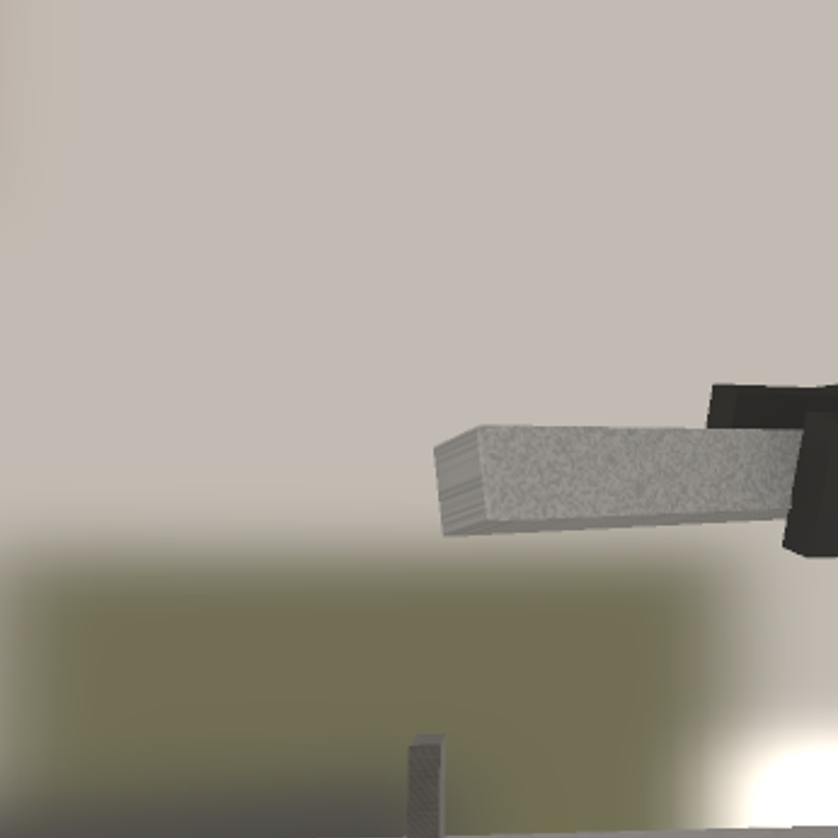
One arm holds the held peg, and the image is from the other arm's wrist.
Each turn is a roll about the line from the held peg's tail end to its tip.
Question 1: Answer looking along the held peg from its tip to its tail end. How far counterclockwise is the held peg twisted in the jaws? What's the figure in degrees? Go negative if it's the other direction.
26
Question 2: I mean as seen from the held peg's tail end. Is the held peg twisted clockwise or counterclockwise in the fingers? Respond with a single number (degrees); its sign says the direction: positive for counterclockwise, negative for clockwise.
-26
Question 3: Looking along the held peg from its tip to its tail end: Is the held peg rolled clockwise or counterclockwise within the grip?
Counterclockwise
